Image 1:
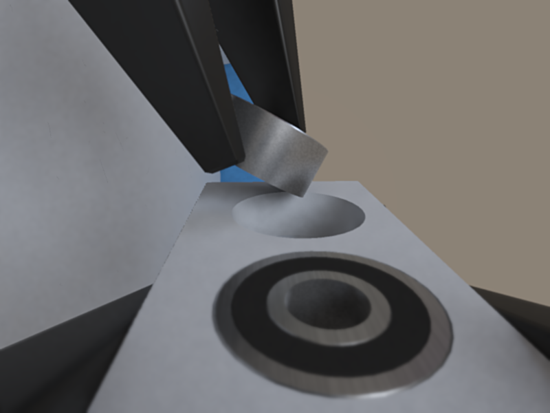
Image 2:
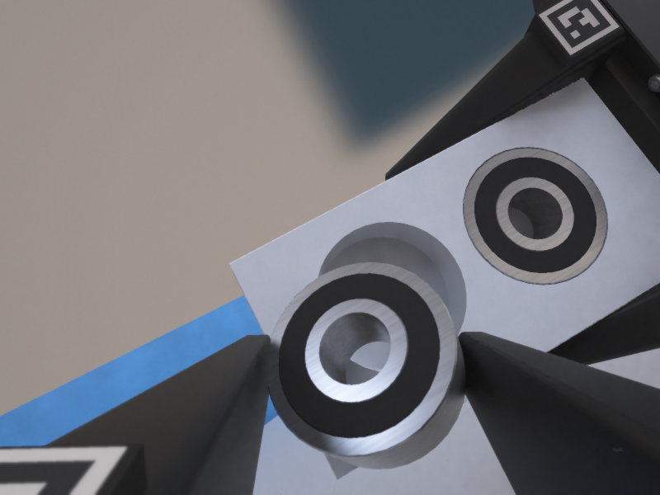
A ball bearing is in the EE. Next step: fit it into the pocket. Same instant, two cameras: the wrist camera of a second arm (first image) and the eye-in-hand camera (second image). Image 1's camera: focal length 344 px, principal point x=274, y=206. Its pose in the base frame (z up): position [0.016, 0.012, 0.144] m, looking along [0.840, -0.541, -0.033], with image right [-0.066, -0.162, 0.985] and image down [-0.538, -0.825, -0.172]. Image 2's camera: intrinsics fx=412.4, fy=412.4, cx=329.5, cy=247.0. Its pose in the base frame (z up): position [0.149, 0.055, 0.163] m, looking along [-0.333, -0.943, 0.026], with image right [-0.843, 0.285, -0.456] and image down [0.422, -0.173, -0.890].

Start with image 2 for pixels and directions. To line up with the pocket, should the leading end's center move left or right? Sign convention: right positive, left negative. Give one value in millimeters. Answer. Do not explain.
5
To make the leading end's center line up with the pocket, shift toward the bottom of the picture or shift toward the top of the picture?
up
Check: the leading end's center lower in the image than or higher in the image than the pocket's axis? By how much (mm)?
20 mm lower
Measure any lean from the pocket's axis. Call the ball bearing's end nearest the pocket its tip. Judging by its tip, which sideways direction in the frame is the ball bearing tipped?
Right
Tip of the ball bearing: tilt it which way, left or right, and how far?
21° to the left
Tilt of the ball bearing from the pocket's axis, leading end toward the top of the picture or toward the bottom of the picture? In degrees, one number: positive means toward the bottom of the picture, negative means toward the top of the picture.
21
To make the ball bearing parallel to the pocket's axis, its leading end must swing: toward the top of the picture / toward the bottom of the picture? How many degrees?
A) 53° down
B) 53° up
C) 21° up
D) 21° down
C
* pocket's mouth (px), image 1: x=297, y=210
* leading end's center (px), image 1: x=250, y=168
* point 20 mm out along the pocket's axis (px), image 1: x=299, y=145
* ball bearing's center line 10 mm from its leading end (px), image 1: x=264, y=141
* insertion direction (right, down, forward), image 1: [0.00, 0.94, 0.33]
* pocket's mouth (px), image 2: x=391, y=294
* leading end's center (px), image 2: x=376, y=372
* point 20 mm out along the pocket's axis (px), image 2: x=403, y=283
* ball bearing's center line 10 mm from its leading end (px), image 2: x=364, y=358
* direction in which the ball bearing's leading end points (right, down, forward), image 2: [0.36, 0.54, 0.76]
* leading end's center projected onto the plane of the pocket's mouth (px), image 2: x=372, y=370
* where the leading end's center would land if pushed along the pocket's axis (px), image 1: x=251, y=197
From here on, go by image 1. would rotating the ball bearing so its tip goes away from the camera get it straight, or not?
yes
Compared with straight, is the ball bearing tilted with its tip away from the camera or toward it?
It's tilted with its tip toward the camera.
